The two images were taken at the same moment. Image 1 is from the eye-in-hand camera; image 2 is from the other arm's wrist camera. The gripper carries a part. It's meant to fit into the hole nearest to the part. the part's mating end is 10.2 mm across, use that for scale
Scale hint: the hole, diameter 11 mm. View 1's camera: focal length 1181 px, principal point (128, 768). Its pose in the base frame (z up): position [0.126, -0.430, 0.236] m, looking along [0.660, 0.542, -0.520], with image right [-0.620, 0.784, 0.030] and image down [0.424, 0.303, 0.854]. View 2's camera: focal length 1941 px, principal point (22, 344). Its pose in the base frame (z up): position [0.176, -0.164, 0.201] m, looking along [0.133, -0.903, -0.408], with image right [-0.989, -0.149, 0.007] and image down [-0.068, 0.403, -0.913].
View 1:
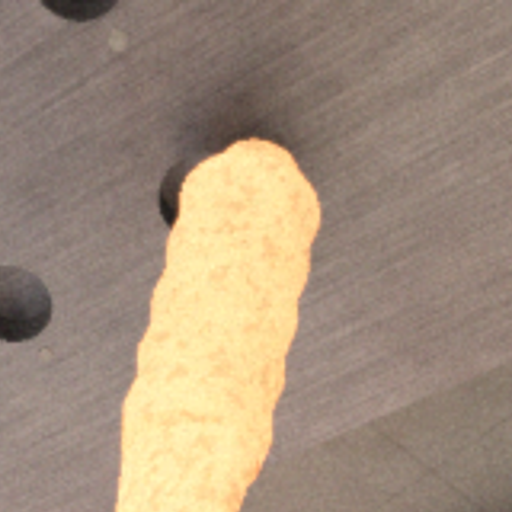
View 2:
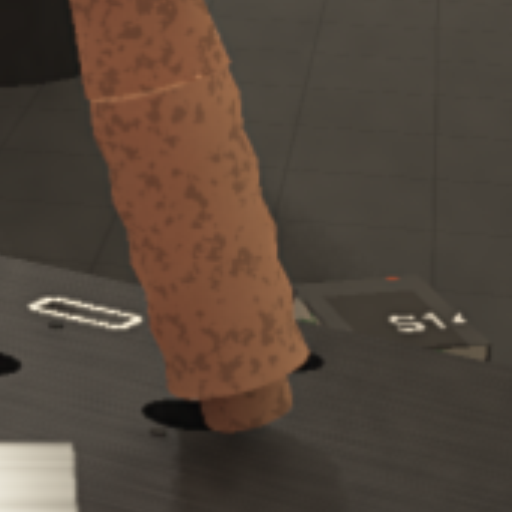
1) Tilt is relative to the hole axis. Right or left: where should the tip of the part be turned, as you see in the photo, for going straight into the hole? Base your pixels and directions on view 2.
left
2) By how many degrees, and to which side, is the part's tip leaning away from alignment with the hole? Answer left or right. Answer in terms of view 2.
20.8 degrees, right
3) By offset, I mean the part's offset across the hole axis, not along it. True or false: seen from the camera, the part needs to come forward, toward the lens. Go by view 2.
False
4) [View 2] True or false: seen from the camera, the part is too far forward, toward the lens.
True
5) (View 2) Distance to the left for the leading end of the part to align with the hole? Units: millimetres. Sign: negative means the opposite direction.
7
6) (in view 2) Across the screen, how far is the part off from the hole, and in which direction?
7 mm to the right
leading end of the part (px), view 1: (258, 174)
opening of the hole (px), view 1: (203, 199)
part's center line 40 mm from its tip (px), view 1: (189, 457)
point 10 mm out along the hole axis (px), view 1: (203, 241)
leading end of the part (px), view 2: (250, 413)
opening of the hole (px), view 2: (188, 414)
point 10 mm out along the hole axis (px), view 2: (197, 332)
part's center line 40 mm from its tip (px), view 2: (156, 77)
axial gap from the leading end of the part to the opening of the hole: 2 mm
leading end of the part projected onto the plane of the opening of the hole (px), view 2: (248, 428)
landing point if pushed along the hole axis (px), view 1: (257, 167)
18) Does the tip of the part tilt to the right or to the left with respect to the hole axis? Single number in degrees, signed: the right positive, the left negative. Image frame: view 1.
12.3
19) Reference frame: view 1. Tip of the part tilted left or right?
Right
